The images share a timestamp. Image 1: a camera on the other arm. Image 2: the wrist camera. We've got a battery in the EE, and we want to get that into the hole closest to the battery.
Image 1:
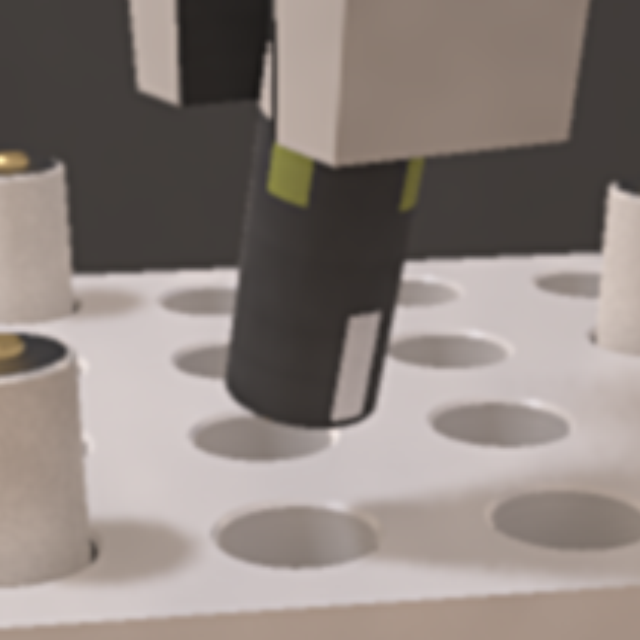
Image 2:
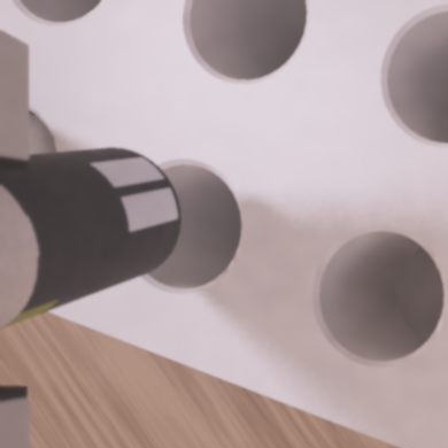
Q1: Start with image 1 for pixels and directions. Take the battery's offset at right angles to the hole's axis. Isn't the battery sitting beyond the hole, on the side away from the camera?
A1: Yes
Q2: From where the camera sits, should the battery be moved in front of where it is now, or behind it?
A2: in front
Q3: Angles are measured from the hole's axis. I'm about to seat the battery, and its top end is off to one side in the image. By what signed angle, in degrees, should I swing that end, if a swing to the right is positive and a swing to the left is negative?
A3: -9°
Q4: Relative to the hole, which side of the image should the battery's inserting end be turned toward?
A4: Right
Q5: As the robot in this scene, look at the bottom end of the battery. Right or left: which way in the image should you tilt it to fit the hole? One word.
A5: right
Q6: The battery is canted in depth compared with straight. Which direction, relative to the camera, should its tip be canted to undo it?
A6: Toward the camera
